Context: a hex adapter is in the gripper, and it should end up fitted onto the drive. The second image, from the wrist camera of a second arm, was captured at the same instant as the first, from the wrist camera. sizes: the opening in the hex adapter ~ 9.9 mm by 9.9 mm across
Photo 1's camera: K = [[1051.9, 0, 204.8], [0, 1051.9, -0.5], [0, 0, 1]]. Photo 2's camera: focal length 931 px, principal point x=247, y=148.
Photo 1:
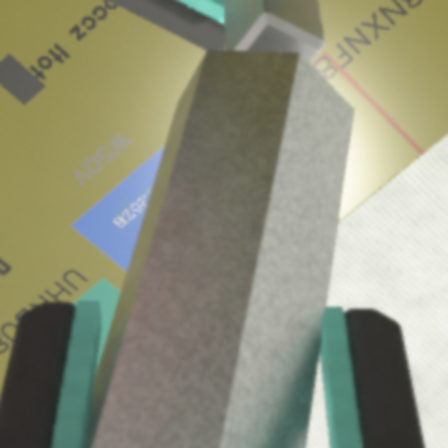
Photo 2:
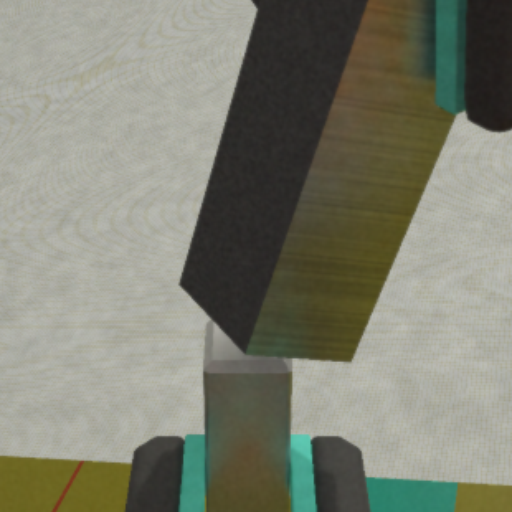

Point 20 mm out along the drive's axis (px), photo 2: x=247, y=173
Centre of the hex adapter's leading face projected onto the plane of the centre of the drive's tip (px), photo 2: x=278, y=337

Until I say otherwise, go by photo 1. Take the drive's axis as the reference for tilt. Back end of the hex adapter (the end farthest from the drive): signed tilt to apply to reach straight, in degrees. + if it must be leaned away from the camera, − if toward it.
-8°
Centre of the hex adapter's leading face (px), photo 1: x=264, y=103
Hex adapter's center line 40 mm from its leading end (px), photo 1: x=194, y=416
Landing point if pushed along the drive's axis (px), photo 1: x=262, y=75

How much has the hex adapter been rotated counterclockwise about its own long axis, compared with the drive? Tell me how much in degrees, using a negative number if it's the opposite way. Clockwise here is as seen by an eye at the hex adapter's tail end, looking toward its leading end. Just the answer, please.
11

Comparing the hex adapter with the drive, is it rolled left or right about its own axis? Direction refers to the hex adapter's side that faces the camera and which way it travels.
Left
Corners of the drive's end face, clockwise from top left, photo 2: x=212, y=317, x=282, y=317, x=285, y=360, x=210, y=360

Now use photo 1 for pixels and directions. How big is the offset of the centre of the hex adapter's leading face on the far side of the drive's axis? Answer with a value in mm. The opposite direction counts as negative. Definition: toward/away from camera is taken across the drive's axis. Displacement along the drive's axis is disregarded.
2.8
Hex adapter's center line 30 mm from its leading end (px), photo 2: x=367, y=47
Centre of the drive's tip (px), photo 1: x=276, y=57
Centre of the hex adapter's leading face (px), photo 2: x=279, y=295

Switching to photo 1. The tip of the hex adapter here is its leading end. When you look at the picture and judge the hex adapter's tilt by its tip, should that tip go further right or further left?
The tip should go further left.
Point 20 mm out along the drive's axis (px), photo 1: x=288, y=169
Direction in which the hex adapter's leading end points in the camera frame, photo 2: [-0.25, 0.84, 0.49]
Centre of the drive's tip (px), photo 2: x=247, y=338

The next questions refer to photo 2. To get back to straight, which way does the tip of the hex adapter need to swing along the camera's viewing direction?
Toward the camera

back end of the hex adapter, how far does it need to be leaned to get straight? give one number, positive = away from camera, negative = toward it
+6°

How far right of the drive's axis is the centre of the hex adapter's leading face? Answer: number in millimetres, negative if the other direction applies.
3.4

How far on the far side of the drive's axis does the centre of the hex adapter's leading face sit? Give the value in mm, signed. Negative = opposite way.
0.2
